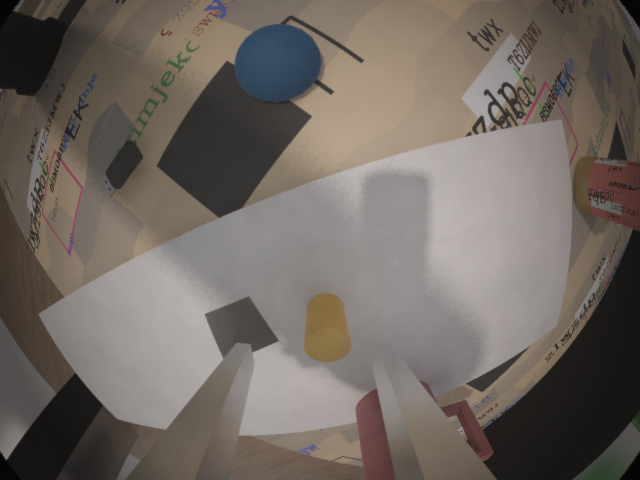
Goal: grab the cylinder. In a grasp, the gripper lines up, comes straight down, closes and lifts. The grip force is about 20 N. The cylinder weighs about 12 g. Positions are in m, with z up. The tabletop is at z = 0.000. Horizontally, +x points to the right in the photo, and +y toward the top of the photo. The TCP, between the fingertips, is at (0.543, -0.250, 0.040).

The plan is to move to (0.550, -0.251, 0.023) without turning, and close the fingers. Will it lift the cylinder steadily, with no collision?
Yes

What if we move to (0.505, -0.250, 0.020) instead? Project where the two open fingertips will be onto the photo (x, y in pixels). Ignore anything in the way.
(197, 322) and (293, 329)

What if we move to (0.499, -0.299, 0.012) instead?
(213, 370) and (290, 378)

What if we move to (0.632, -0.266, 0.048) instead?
(434, 378) and (511, 356)

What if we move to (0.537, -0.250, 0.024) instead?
(248, 332) and (356, 333)

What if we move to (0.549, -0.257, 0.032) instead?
(268, 354) and (379, 352)

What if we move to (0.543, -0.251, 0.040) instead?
(252, 355) and (373, 355)
